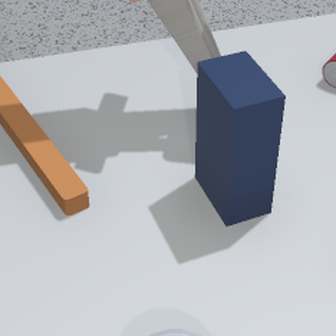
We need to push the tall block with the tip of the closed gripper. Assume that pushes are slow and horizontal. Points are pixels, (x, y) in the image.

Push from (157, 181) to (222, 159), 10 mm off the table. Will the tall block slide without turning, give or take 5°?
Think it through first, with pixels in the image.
In the image, it goes mostly right.
The center of mass is at (235, 140). Projected to the push's height, it's at (232, 183).
The push's line passes above the center of mass.
Pushing right, above the center of mass, turns it clockwise.
Answer: No.
